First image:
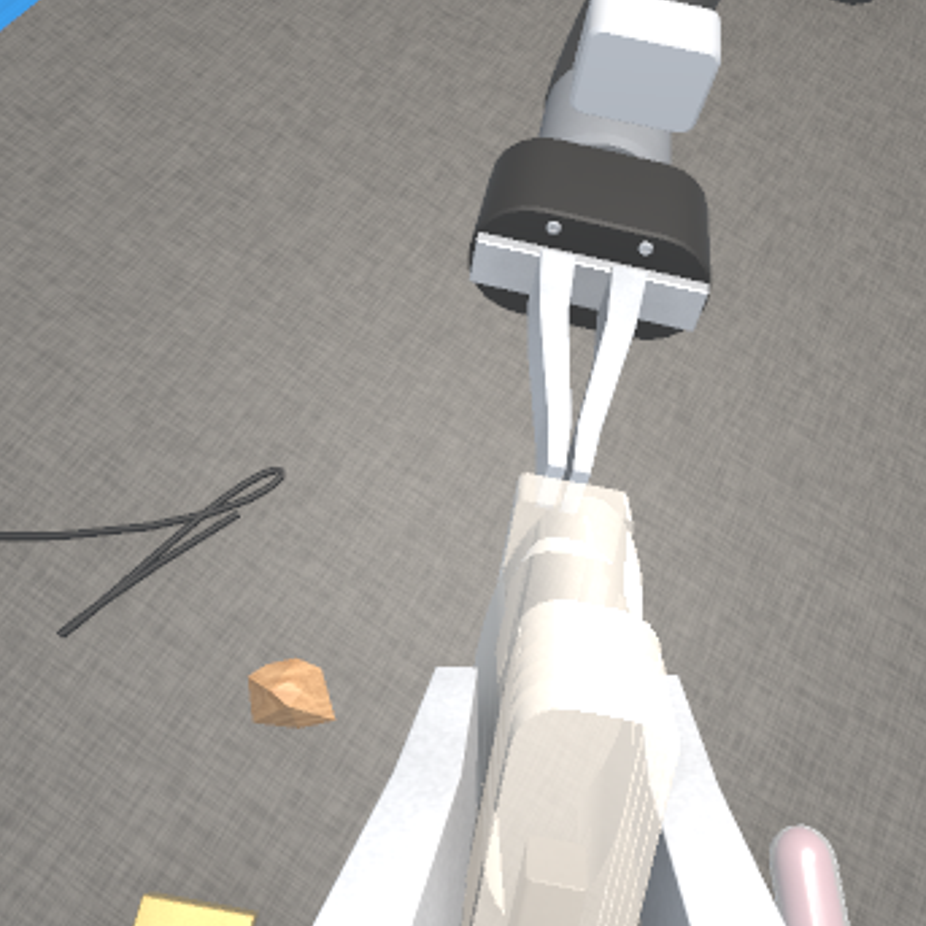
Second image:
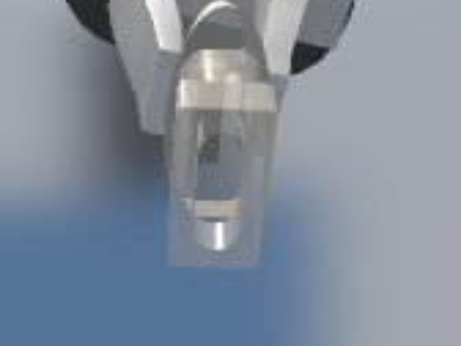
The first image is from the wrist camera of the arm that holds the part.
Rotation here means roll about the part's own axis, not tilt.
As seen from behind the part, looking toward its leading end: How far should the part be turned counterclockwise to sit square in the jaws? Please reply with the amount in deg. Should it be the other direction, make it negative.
10

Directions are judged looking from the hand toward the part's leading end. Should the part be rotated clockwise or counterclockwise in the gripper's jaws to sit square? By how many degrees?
10° counterclockwise

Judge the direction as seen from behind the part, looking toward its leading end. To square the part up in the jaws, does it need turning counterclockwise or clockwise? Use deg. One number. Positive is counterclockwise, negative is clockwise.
10

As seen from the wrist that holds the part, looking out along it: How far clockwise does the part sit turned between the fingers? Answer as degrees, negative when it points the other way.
10
